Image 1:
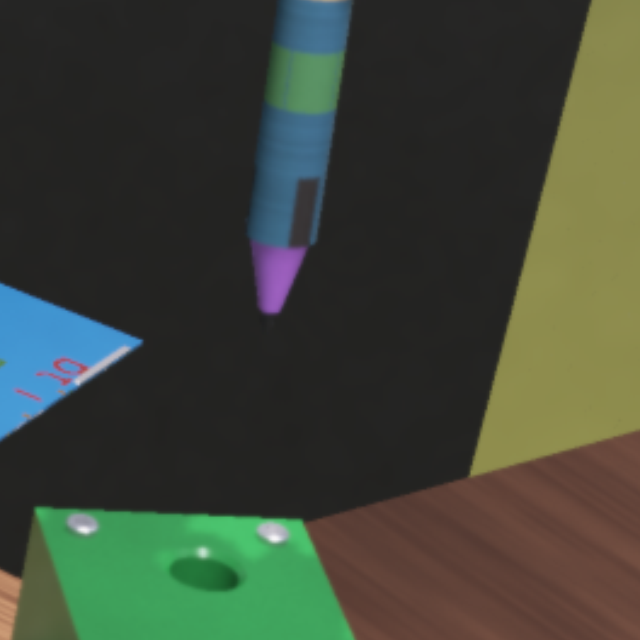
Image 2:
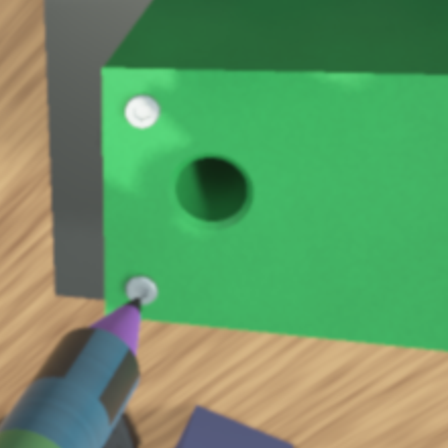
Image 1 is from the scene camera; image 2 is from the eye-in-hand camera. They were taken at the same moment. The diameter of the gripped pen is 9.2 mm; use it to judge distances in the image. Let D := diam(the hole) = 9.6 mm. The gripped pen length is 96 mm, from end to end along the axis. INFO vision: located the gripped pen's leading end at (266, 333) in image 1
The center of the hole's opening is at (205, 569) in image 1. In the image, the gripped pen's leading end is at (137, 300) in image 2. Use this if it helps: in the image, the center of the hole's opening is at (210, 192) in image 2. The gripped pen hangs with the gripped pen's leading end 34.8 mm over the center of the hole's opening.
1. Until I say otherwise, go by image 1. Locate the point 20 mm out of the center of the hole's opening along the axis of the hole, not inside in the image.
(232, 440)

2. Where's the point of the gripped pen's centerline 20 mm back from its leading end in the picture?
(287, 187)

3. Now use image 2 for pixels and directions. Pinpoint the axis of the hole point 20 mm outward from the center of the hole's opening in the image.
(183, 259)

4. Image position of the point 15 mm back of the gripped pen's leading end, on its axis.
(91, 373)

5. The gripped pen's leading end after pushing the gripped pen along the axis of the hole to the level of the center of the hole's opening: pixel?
(192, 176)

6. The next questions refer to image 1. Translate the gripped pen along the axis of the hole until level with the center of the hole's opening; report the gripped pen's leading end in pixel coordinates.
(216, 560)

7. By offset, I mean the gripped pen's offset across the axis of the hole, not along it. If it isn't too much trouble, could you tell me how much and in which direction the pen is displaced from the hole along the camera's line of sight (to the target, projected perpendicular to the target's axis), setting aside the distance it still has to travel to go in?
3.0 mm away from the camera

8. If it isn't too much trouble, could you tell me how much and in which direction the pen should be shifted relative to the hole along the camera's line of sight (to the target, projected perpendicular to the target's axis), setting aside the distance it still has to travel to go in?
3.0 mm toward the camera

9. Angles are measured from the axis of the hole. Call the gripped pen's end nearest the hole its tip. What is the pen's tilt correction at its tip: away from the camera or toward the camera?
The tip needs 5° away from the camera.

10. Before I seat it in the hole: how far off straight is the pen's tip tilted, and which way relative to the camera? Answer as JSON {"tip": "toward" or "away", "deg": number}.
{"tip": "toward", "deg": 5}

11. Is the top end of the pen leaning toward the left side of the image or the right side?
Left side

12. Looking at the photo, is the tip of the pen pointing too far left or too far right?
It's pointing too far right.

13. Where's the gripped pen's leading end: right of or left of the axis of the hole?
right

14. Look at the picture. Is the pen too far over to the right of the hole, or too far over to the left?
right

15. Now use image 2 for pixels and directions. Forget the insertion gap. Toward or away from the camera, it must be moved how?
Away from the camera

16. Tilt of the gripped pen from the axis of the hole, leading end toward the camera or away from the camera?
toward

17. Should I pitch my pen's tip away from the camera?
Yes.
